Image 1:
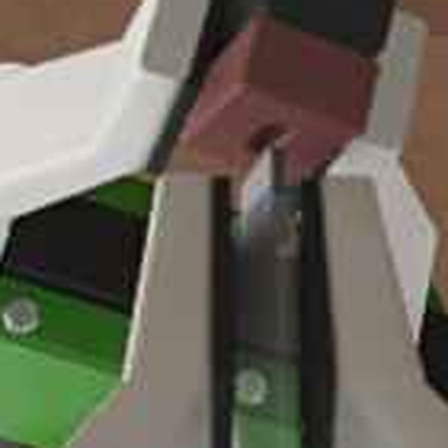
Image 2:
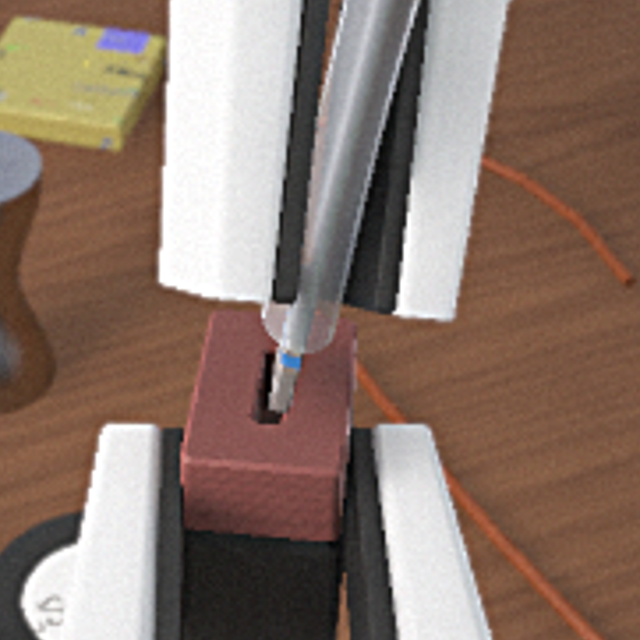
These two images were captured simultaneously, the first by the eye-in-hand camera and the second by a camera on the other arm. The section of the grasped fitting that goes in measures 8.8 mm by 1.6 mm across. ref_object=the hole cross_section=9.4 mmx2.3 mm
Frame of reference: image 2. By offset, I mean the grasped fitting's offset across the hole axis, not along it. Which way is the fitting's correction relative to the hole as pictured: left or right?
Left
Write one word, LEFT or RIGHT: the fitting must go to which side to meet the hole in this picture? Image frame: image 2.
LEFT
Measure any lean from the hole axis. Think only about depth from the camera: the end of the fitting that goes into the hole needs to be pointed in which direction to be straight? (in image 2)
Away from the camera
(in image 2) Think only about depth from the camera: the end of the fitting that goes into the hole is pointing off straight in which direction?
Toward the camera
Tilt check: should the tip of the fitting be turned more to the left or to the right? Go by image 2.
right
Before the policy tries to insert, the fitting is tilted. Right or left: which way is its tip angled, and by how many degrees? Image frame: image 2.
Left, 12 degrees
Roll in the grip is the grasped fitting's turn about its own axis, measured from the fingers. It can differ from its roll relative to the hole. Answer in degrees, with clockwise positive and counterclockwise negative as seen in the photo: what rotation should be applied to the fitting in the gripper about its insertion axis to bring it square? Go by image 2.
-18°
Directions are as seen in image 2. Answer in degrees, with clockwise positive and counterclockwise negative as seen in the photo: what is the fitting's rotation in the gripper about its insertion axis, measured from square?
+18°
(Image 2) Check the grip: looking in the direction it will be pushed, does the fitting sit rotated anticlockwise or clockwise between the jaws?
It sits rotated clockwise between the jaws.
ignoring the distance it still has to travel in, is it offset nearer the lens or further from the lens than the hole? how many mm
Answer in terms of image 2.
nearer the lens, 2.7 mm
